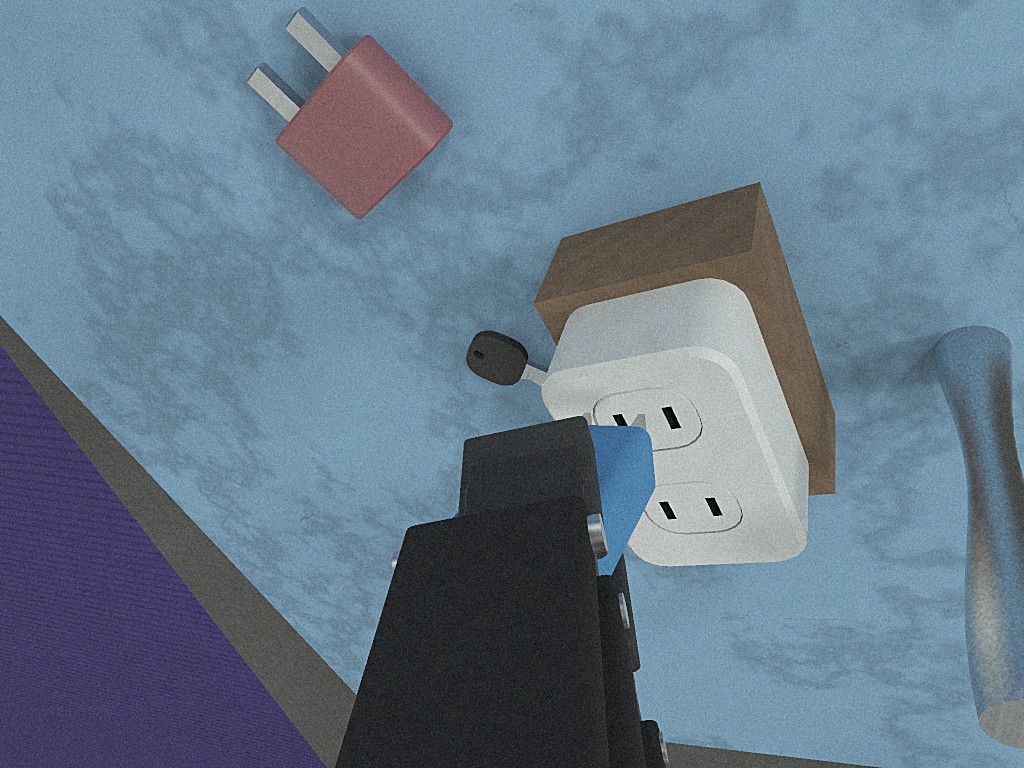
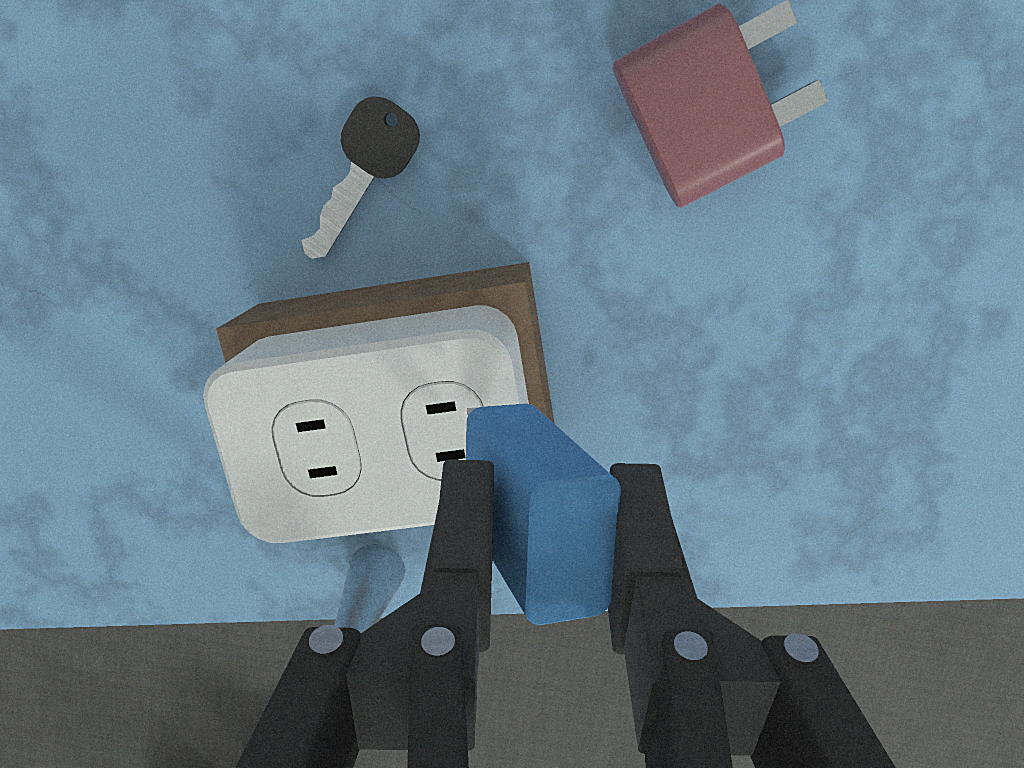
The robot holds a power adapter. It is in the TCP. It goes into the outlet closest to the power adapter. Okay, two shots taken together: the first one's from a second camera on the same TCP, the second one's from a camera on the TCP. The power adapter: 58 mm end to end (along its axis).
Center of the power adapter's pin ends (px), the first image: (616, 425)
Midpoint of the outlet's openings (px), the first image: (646, 421)
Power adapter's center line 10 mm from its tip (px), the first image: (603, 443)
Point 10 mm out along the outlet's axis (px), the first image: (639, 451)
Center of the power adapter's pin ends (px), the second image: (479, 435)
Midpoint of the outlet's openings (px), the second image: (445, 432)
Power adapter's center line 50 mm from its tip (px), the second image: (557, 532)
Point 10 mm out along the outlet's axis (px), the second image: (440, 447)
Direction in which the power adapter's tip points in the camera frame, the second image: [-0.31, -0.27, 0.91]
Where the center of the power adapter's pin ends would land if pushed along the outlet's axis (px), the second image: (483, 419)
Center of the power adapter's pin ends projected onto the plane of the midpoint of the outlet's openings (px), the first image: (624, 393)
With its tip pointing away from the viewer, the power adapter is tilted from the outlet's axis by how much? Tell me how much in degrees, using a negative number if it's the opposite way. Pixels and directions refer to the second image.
7.9
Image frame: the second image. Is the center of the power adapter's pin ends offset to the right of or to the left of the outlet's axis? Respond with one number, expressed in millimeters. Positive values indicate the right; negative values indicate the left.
7.9
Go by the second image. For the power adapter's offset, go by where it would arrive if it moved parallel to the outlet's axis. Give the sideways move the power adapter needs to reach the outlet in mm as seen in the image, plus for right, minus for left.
-7.9 mm
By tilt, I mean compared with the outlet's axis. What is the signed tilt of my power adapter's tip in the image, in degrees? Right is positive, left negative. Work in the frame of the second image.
-19.8°
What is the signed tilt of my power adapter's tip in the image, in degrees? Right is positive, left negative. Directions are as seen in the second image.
-19.8°
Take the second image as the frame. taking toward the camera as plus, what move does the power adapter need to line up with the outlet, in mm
-6.0 mm
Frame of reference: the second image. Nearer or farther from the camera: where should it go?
farther
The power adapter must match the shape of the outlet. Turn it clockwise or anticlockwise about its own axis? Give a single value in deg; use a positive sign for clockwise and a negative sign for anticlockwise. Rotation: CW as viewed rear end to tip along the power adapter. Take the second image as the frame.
-11.3
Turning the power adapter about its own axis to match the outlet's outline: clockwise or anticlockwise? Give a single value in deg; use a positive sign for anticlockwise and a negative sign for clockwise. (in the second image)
11.3
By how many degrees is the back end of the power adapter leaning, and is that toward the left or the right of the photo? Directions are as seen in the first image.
8.9°, toward the left.
